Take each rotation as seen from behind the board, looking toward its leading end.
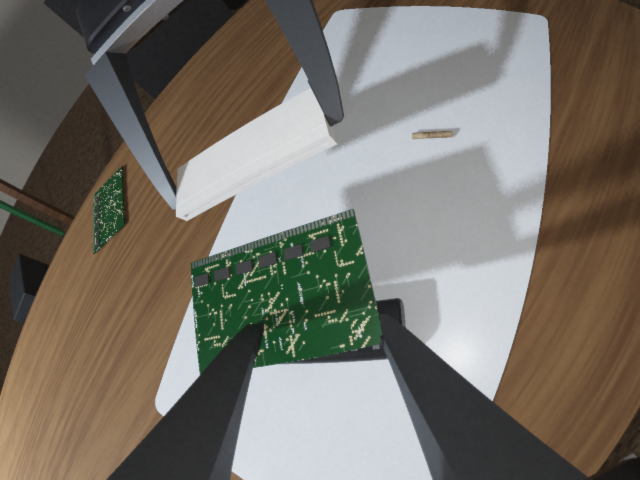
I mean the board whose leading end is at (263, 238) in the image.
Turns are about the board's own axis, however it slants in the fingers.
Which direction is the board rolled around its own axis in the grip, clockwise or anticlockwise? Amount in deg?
anticlockwise, 20°
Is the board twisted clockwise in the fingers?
no
